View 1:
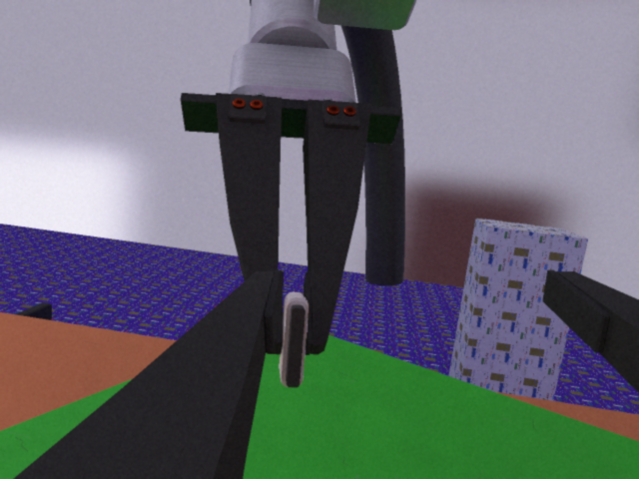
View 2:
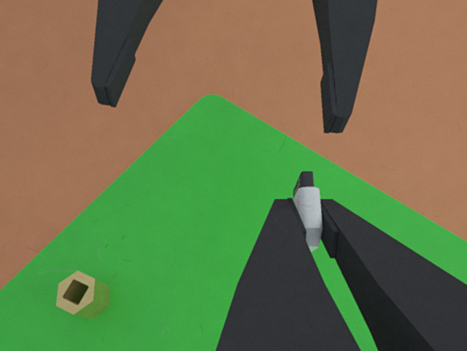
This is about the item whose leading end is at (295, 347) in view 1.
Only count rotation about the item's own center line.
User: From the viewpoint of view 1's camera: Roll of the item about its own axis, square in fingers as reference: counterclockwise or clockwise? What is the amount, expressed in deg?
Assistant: clockwise, 2.2°
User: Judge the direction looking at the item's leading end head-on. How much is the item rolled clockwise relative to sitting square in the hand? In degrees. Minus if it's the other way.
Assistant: +2.2
